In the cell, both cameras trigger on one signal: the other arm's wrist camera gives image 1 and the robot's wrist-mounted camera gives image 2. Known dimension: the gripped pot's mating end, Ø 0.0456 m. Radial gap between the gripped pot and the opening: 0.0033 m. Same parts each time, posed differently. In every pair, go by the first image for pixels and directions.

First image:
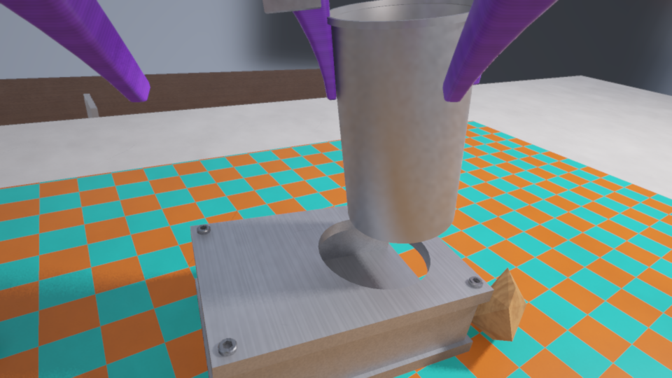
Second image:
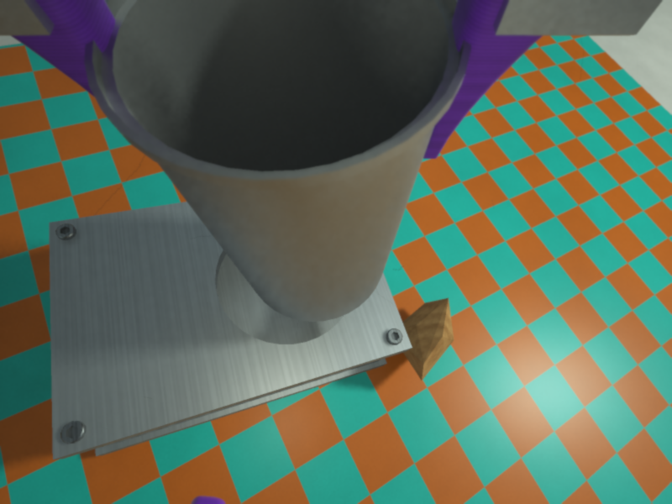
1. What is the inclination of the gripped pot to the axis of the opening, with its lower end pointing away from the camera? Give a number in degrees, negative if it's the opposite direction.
6

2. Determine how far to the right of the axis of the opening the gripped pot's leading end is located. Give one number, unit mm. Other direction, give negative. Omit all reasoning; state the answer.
8

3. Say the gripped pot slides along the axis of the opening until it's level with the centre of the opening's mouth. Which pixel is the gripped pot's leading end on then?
(390, 251)

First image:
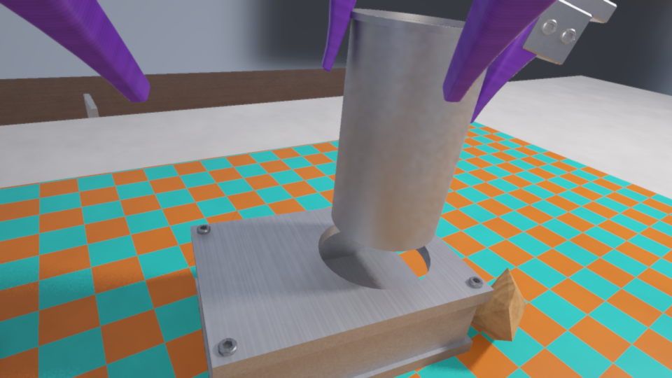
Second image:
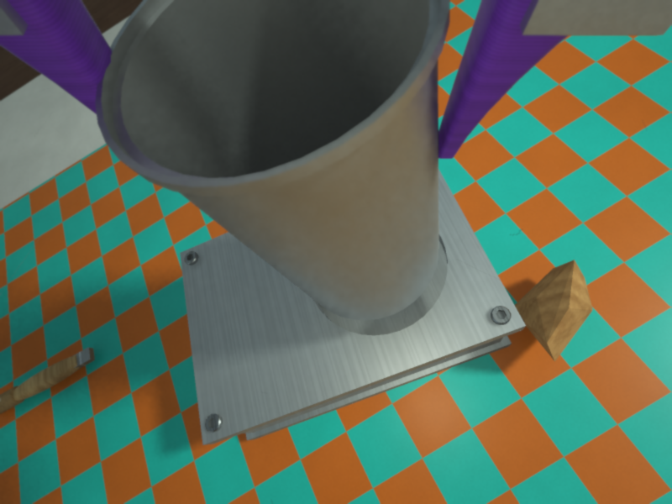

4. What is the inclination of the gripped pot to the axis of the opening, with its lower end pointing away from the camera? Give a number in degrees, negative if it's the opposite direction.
0

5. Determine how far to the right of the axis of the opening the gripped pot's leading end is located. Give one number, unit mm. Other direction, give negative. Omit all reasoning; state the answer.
1

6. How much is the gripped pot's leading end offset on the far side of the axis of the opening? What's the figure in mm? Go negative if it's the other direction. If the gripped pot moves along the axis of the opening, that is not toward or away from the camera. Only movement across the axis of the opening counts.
-2

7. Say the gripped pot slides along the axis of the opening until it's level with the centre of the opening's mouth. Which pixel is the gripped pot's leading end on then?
(376, 252)

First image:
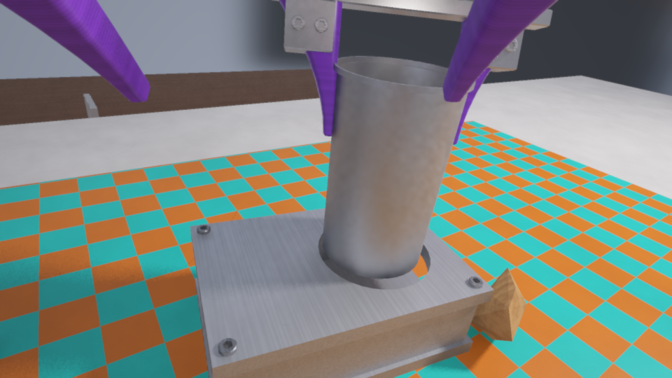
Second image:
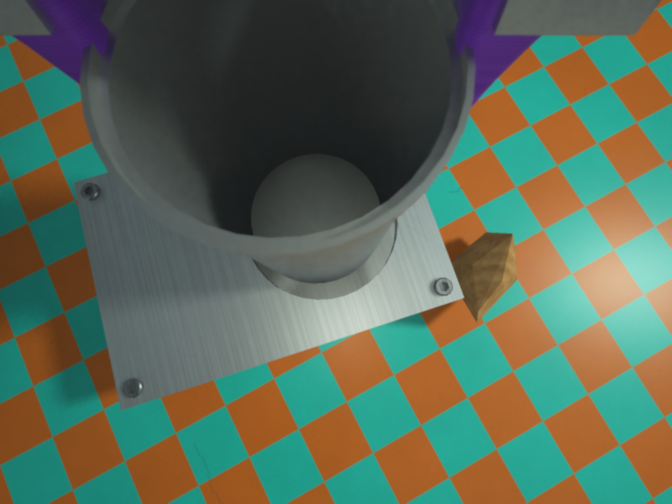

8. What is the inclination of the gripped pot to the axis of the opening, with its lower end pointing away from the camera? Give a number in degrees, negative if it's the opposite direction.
0

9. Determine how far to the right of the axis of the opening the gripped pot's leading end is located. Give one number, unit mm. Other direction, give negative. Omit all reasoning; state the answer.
-2

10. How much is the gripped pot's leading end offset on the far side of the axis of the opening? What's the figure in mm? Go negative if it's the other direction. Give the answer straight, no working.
1

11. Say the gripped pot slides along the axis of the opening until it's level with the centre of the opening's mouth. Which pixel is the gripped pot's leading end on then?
(370, 246)

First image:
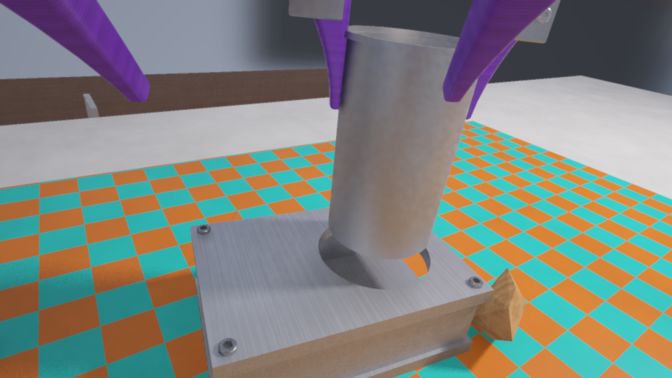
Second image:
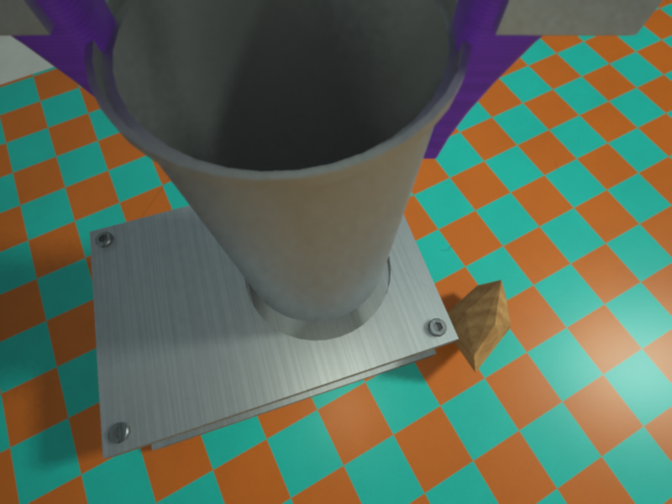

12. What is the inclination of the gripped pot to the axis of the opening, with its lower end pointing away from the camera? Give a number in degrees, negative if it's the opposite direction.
0

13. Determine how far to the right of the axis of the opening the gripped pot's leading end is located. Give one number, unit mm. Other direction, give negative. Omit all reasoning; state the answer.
0

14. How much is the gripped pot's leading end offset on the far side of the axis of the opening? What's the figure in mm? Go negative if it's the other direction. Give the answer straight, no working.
0

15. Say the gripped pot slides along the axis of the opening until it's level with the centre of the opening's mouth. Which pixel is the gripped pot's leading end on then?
(374, 249)

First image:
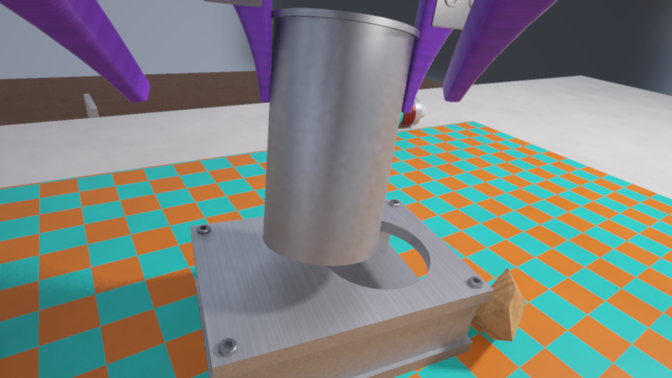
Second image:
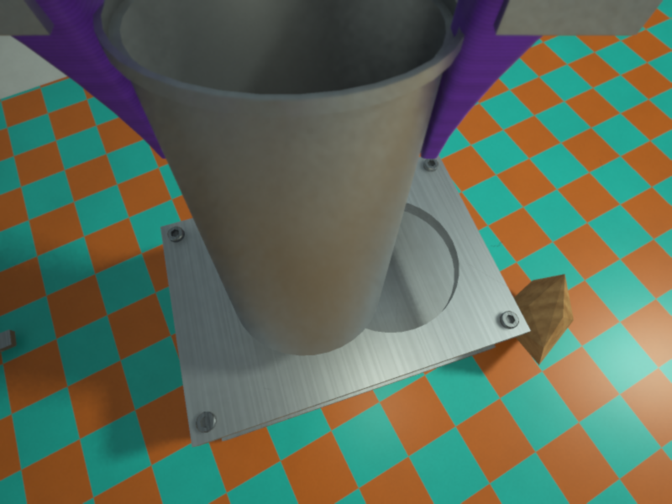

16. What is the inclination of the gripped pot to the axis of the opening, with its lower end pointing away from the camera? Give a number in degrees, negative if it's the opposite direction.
-13

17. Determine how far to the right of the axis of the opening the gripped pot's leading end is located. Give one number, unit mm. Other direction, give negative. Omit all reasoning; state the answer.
-24

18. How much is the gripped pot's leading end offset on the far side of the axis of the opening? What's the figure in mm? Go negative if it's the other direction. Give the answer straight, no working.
-20

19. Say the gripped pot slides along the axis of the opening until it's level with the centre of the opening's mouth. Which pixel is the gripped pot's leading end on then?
(317, 269)

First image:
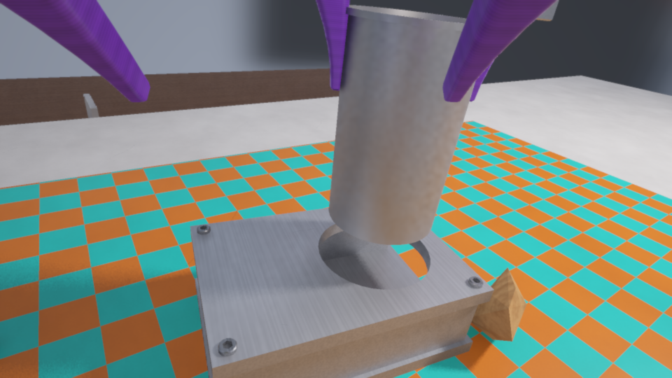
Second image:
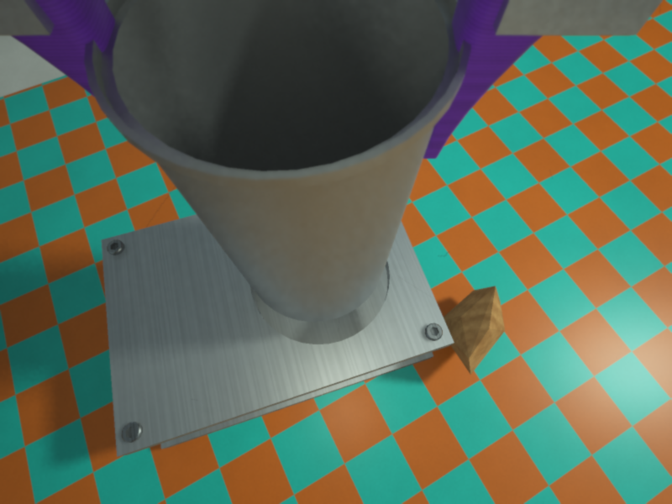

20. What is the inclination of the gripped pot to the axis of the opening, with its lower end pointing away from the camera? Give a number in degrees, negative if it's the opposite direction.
0

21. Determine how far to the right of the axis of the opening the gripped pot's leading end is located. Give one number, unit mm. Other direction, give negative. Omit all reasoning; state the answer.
0

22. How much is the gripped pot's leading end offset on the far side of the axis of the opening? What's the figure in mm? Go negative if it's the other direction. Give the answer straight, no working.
0

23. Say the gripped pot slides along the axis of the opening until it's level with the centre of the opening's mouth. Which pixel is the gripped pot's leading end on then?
(373, 249)
